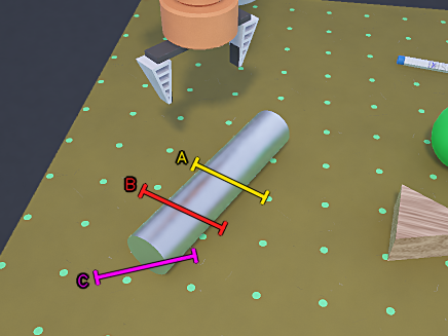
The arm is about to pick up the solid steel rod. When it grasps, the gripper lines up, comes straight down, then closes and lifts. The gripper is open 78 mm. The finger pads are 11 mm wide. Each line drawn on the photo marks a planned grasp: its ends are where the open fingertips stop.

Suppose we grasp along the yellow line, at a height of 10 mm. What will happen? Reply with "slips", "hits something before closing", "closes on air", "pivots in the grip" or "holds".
pivots in the grip
